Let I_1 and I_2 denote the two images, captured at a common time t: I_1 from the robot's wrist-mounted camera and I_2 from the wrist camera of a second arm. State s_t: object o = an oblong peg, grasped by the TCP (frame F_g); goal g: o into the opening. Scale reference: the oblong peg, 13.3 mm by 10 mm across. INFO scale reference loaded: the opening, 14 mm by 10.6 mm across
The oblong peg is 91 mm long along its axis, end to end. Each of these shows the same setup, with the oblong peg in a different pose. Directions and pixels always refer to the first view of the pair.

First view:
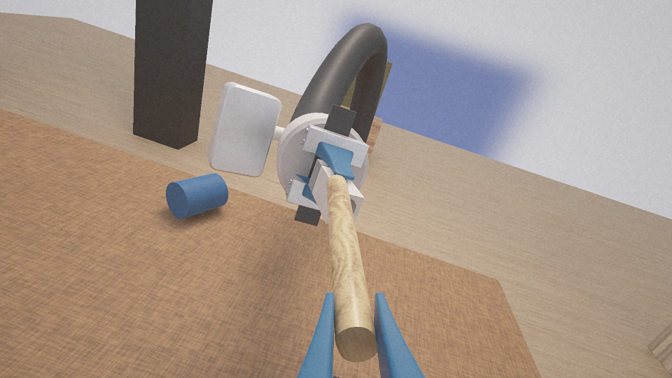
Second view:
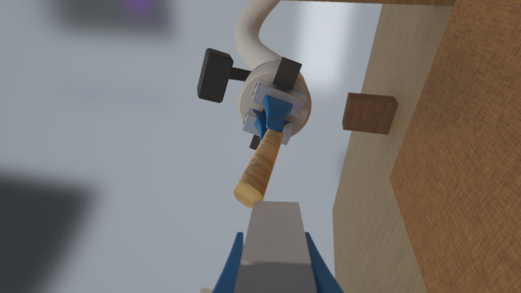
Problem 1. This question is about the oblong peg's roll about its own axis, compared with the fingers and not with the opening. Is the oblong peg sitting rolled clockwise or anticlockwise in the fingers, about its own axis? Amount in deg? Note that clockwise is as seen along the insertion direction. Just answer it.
17° anticlockwise

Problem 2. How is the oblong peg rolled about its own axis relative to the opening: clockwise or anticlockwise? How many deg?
38° anticlockwise

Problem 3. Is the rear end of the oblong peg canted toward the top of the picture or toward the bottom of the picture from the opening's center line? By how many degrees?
3° down

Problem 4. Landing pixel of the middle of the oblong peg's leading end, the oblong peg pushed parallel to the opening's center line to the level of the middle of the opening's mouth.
[336, 185]

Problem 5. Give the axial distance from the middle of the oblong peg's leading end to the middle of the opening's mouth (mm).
1.2

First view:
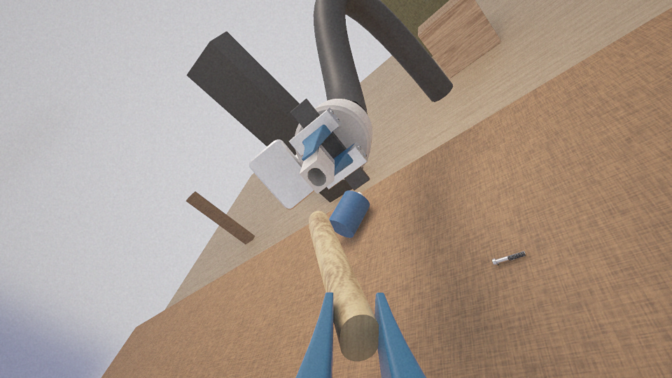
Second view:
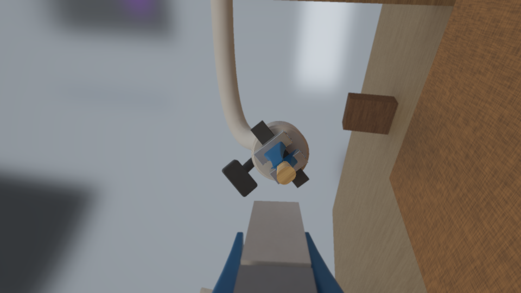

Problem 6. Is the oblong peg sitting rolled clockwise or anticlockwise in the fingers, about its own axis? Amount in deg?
1° anticlockwise

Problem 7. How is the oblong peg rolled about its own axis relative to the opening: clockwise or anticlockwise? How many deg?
39° clockwise

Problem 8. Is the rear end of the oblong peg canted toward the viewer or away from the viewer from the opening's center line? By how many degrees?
8° toward

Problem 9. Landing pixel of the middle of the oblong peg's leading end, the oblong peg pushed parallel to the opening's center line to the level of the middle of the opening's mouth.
[322, 184]

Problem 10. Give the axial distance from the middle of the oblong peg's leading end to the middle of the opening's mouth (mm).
60.9

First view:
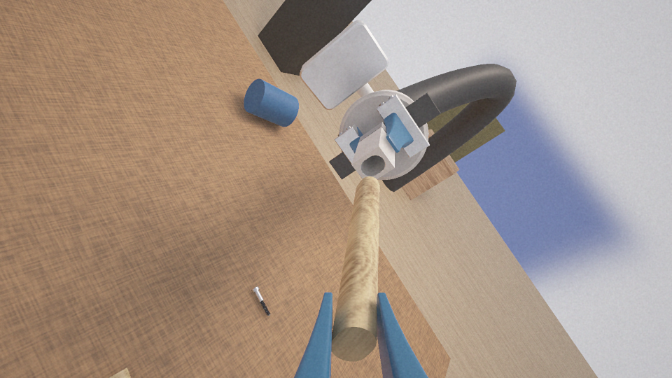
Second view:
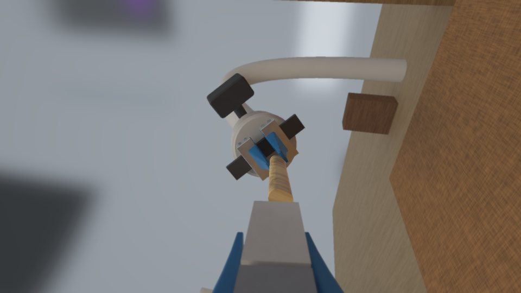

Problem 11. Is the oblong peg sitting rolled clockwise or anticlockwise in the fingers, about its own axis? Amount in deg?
30° clockwise

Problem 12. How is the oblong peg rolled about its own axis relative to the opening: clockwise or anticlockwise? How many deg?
22° anticlockwise

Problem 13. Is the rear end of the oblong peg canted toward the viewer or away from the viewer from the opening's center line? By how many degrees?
0°

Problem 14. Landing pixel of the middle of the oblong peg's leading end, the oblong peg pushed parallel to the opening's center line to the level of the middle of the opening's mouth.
[370, 170]

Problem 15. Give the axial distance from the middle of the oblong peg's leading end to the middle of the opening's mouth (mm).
23.9
